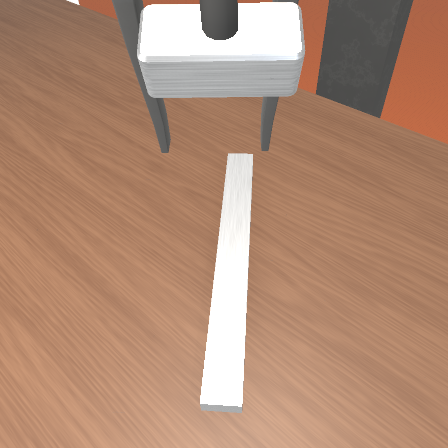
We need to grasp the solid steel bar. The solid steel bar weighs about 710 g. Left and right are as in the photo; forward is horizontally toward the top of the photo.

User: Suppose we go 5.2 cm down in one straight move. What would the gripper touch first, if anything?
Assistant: Nothing
